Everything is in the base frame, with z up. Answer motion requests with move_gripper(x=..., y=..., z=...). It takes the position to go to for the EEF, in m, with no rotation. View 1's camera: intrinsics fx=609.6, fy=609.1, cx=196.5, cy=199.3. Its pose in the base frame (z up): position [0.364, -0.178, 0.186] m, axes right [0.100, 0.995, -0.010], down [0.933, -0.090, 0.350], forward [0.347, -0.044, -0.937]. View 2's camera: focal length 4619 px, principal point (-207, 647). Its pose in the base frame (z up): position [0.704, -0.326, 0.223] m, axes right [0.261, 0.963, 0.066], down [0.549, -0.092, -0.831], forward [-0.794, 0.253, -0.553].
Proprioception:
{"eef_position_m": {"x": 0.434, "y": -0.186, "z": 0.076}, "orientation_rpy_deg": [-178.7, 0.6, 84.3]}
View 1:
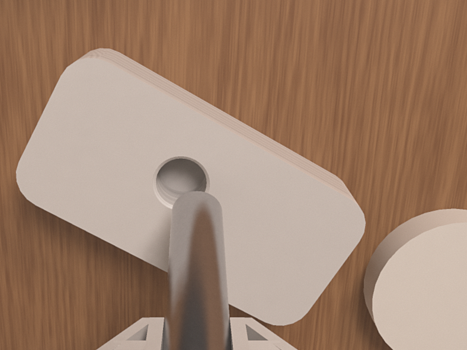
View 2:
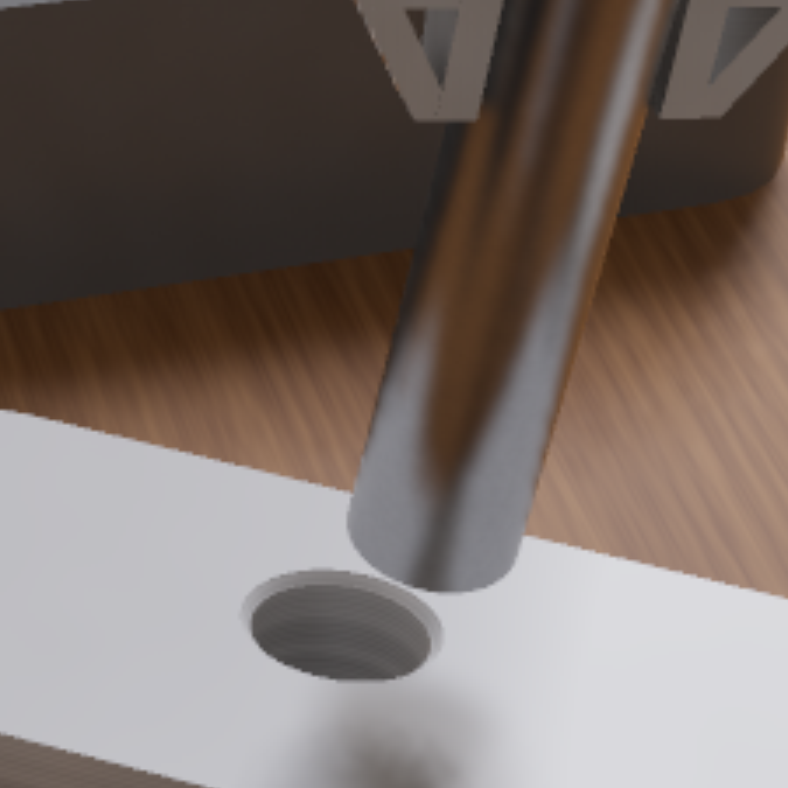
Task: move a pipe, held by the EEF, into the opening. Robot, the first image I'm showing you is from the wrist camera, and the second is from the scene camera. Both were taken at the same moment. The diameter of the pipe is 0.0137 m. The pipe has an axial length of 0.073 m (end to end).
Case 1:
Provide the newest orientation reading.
[-178.7, 0.6, 84.3]

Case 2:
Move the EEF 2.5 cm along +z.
move_gripper(x=0.434, y=-0.186, z=0.101)

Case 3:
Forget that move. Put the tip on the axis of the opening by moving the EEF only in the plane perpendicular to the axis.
move_gripper(x=0.429, y=-0.190, z=0.076)
